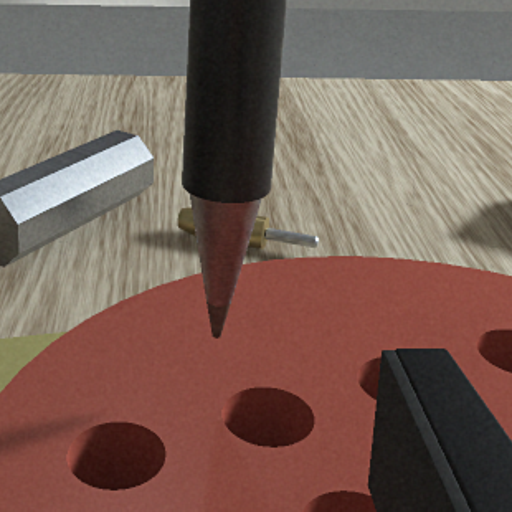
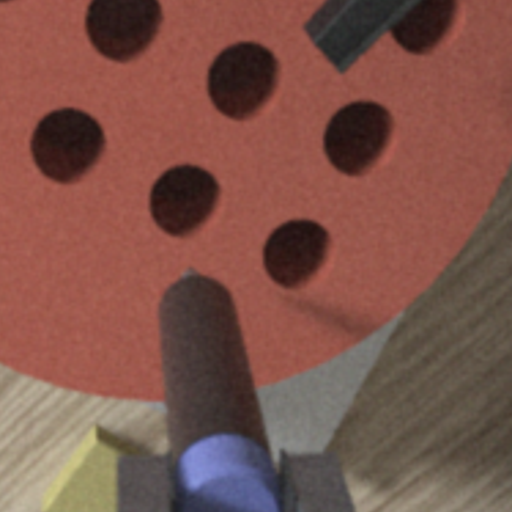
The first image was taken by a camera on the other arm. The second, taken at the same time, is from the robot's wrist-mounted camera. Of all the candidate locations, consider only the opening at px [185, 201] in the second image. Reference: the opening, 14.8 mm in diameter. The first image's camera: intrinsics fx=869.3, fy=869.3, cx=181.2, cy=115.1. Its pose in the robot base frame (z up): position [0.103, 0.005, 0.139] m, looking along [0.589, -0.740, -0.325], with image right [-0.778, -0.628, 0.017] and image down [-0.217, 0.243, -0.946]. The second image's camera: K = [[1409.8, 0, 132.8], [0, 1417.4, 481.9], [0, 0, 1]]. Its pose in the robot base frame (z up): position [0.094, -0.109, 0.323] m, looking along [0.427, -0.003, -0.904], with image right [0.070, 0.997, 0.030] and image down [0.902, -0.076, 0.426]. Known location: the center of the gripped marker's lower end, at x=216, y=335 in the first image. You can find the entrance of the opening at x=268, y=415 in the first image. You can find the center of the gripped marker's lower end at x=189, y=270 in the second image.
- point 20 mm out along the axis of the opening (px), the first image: x=274, y=306
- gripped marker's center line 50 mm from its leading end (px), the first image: x=235, y=39
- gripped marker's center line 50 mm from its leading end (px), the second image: x=203, y=355
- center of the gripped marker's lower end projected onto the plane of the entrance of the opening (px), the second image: x=186, y=256
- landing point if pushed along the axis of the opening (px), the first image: x=214, y=386
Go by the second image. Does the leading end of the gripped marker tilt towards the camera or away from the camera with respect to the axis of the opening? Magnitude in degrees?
away, 1°
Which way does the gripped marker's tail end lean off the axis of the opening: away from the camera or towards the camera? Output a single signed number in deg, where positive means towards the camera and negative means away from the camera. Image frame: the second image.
1
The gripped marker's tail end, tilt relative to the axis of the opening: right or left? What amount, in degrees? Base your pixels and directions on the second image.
left, 1°
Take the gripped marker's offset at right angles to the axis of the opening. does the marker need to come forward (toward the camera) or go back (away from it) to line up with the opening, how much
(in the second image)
forward, 10.8 mm
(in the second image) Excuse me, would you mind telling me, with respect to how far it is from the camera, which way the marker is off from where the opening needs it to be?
Too far from the camera
